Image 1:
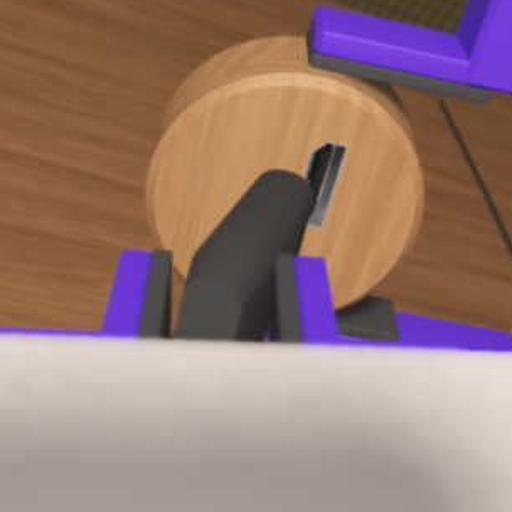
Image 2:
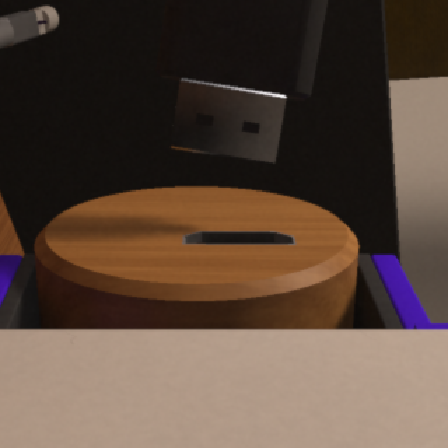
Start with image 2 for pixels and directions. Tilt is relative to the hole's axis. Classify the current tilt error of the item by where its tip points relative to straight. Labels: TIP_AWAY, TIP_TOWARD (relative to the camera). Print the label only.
TIP_TOWARD
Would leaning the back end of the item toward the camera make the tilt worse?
No
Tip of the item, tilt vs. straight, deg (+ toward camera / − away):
13°
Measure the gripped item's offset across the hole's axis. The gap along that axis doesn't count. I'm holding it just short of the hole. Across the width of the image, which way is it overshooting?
To the left.
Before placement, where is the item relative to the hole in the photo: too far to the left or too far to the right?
It's too far to the left.
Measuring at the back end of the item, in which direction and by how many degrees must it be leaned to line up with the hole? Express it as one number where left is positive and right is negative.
+9°
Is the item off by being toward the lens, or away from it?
Away from the lens, 4.9 mm.
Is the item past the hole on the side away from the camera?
Yes
